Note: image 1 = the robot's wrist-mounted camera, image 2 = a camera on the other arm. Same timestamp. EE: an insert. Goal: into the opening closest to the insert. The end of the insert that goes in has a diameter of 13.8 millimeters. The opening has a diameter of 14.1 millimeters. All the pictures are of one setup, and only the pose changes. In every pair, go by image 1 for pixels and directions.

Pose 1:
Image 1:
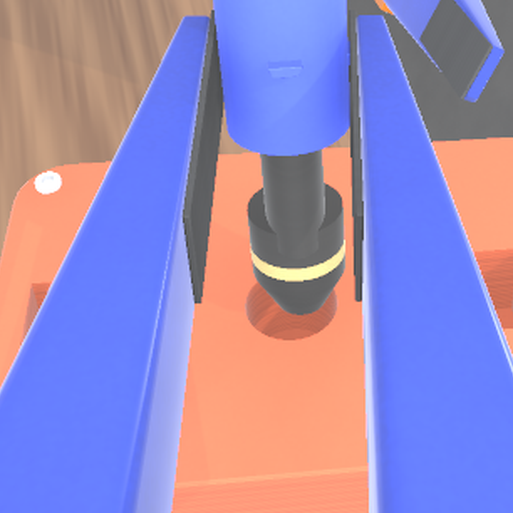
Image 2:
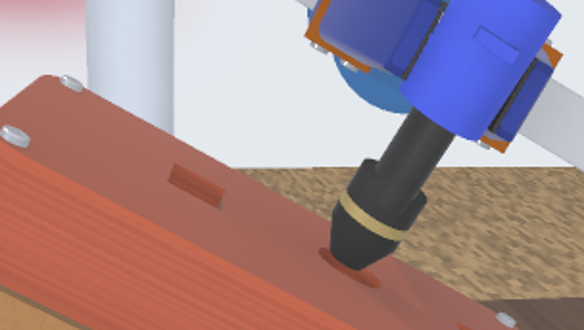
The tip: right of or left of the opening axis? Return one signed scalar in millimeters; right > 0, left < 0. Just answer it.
1.6
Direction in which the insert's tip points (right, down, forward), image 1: [0.02, 0.85, 0.52]
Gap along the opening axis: 1.2 mm

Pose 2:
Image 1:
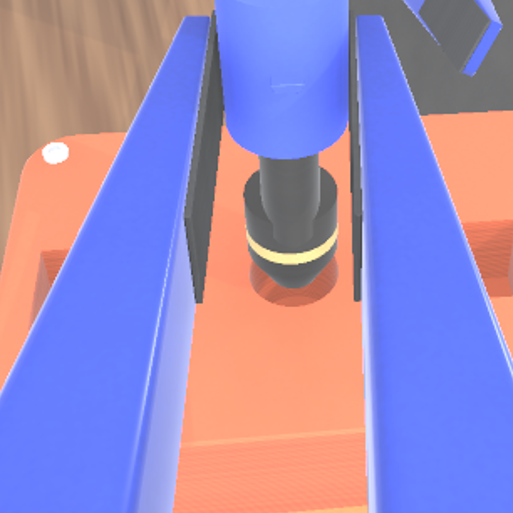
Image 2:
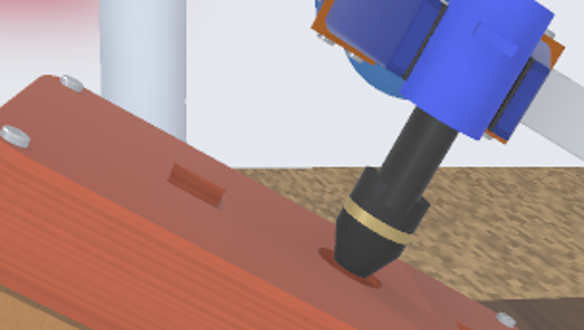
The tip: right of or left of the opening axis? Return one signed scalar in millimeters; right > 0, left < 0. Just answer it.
0.0
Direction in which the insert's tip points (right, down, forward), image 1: [-0.02, 0.76, 0.65]
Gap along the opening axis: 0.2 mm

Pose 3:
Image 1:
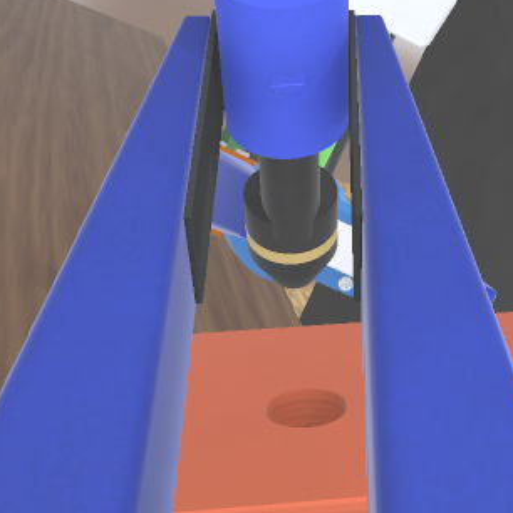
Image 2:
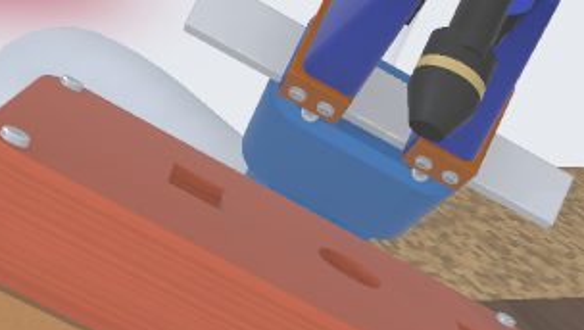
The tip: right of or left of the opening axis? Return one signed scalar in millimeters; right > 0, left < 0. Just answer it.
-1.0
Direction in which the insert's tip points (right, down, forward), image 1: [-0.02, 0.76, 0.65]
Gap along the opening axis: 27.7 mm

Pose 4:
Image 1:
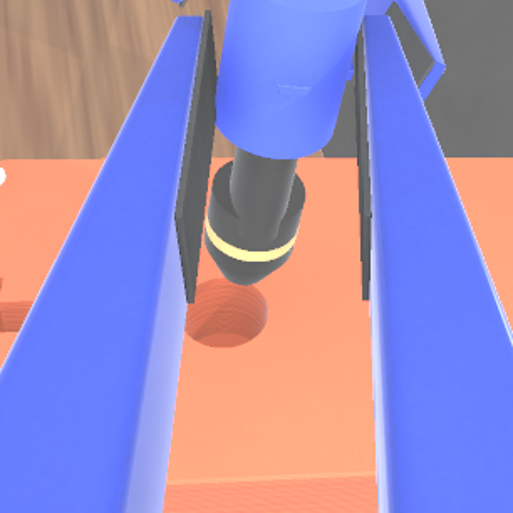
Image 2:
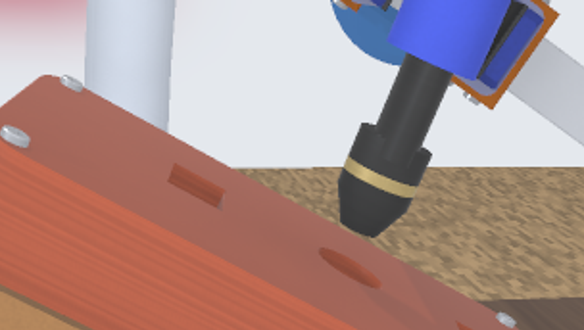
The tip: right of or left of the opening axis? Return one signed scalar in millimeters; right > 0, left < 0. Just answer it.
2.9
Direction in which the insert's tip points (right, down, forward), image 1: [-0.21, 0.75, 0.63]
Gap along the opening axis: 7.7 mm
